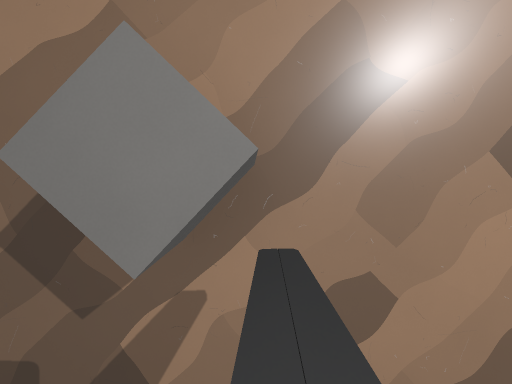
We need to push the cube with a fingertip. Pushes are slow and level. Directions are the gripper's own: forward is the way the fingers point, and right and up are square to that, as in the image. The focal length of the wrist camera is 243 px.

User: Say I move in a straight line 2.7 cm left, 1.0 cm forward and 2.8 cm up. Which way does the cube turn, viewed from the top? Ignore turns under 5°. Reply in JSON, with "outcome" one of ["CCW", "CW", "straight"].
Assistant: {"outcome": "CCW"}

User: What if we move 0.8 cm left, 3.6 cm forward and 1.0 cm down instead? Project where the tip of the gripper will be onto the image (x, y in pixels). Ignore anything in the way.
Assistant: (252, 227)

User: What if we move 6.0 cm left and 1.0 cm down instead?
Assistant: (109, 277)
